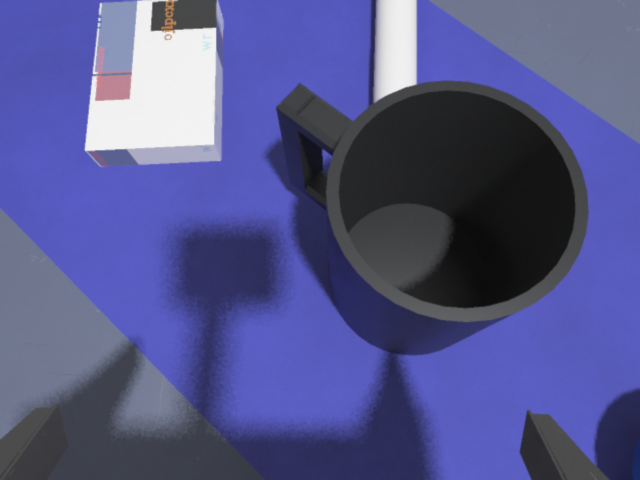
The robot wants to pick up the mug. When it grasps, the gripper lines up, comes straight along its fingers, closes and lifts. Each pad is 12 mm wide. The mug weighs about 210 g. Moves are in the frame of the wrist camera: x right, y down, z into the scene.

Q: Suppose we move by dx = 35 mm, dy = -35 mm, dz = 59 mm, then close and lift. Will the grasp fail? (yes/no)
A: no

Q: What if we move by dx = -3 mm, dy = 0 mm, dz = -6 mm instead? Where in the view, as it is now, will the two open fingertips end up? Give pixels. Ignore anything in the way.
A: (34, 435) and (520, 442)

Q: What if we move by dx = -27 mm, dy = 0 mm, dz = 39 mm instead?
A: (37, 379) and (380, 382)
